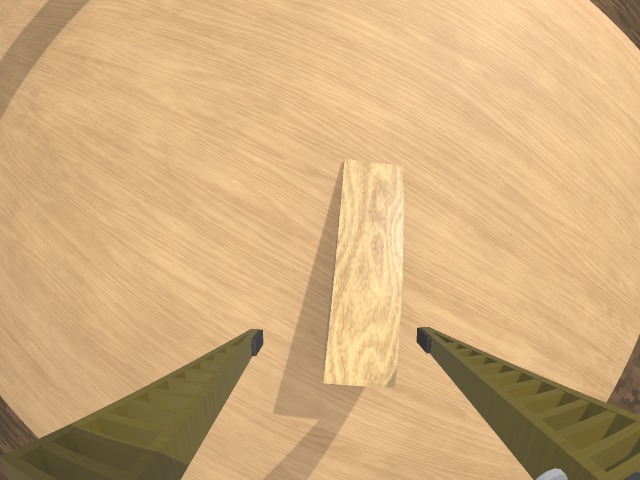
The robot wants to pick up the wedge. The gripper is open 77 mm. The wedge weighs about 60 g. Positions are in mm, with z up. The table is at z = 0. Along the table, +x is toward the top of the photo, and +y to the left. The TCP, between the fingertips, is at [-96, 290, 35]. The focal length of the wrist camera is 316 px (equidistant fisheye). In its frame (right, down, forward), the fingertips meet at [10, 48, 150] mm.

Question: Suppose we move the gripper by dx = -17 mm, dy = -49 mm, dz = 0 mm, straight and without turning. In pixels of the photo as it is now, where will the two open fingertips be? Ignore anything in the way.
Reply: [359, 369] and [494, 357]

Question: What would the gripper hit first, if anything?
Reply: The wedge

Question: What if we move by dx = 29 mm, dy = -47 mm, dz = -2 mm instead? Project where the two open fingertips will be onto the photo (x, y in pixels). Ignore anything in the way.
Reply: [359, 279] and [498, 274]

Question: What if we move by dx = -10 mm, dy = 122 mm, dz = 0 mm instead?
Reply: [81, 332] and [183, 347]

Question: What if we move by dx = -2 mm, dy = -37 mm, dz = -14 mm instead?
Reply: [336, 334] and [469, 327]

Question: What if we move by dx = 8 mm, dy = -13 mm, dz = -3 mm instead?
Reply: [288, 321] and [438, 317]

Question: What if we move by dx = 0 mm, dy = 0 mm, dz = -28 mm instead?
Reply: [272, 322] and [403, 320]
